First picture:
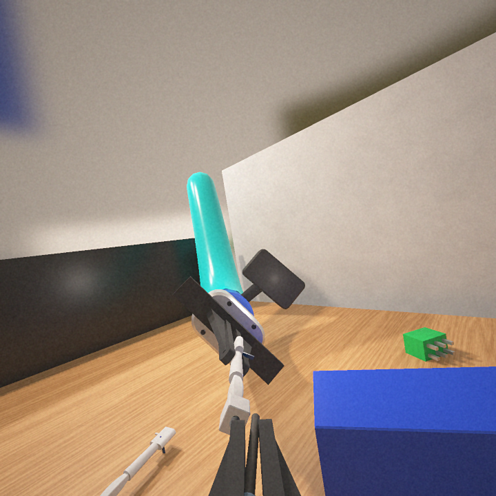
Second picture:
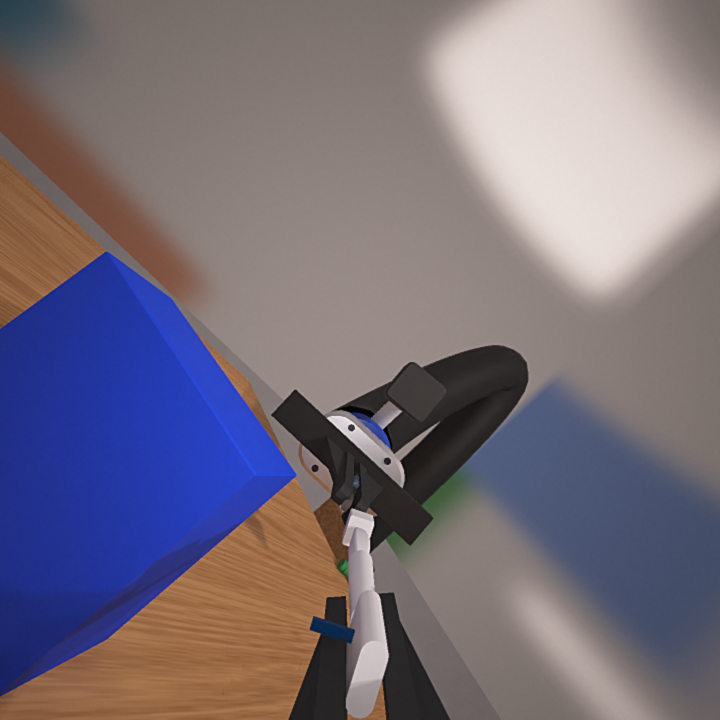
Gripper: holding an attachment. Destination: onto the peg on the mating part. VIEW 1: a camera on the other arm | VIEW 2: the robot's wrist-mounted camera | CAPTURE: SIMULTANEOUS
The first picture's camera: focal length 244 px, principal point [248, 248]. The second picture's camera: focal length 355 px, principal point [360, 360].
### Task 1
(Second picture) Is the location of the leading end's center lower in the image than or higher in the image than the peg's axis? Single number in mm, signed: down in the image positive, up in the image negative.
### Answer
7.5

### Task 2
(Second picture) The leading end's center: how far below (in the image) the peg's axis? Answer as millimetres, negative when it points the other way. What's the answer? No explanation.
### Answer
7.5
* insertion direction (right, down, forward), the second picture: [0.06, 0.18, 0.98]

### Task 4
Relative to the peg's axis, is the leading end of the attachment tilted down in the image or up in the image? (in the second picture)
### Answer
up

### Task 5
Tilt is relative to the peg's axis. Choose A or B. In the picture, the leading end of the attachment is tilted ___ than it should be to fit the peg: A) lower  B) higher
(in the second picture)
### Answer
B
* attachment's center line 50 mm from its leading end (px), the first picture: [236, 364]

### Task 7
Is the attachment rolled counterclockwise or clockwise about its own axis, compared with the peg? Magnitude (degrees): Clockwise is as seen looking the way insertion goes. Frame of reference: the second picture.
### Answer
counterclockwise, 24°

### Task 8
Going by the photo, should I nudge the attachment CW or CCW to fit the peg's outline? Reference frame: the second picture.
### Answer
Nudge it 24° CW.
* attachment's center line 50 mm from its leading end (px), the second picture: [362, 594]
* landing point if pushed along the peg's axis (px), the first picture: [234, 424]

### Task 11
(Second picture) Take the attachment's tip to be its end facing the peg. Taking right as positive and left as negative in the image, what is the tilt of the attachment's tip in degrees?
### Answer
-5°

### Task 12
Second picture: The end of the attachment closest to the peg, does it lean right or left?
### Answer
It leans left.

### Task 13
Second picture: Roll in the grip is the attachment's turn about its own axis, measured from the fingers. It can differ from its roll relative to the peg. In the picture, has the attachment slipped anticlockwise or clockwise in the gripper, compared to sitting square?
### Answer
clockwise
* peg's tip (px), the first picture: [255, 419]
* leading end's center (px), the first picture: [234, 422]

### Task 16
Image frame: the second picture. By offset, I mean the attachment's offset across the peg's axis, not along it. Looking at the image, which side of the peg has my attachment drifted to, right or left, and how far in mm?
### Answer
Right, 5.0 mm

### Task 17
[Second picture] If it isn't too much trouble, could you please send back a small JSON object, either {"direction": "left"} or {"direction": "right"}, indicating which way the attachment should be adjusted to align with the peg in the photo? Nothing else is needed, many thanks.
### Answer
{"direction": "left"}
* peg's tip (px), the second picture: [346, 505]
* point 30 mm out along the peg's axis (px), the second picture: [337, 524]
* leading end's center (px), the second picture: [357, 525]
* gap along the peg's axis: 1.0 mm
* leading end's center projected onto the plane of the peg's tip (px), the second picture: [358, 524]

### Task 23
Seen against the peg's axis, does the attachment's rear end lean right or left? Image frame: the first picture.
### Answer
left

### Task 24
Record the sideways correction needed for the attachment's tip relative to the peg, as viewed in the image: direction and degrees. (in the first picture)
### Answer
Left, 7°
